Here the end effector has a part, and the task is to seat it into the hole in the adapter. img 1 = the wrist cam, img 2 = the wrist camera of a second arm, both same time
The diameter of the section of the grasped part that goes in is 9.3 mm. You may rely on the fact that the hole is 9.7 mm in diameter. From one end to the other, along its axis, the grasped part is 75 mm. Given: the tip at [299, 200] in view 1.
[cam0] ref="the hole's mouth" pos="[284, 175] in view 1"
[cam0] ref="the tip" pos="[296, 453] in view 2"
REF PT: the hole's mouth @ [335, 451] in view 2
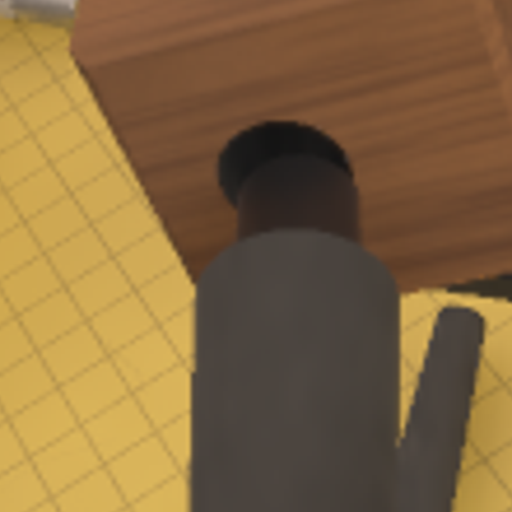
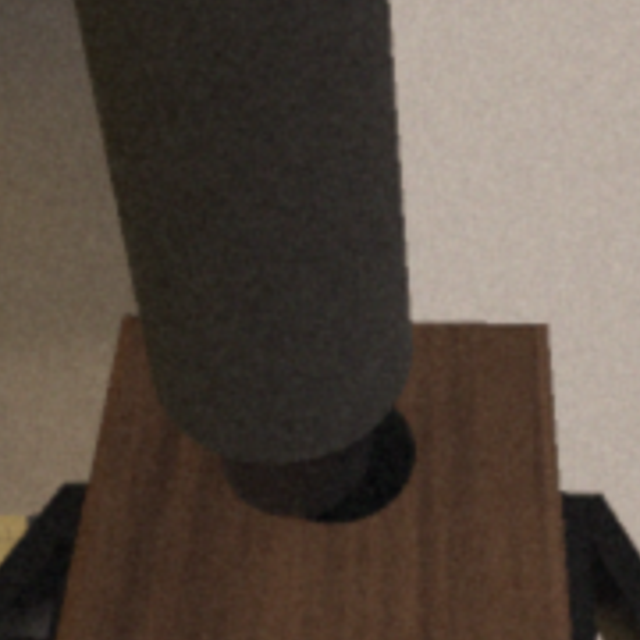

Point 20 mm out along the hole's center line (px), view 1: [268, 366]
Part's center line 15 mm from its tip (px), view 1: [296, 342]
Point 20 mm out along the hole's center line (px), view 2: [326, 243]
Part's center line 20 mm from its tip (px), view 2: [269, 251]
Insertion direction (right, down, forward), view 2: [-0.02, 0.68, 0.73]
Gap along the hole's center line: 0 mm
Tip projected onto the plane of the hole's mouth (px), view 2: [296, 455]
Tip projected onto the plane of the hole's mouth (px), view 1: [300, 197]
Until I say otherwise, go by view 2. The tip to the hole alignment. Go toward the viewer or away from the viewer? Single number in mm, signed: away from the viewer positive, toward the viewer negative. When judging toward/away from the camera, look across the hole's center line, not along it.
0
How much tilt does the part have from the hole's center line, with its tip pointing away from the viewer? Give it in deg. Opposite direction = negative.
1.5
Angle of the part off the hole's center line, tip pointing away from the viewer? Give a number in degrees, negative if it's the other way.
1.5
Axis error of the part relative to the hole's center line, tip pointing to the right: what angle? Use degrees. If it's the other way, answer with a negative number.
1.5
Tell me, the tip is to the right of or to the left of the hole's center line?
Left
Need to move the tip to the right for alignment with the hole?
Yes
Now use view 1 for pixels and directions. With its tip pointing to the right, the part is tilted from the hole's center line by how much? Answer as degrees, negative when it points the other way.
-2.0
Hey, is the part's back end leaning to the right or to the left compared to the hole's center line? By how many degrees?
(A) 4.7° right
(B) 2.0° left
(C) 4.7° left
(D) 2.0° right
D
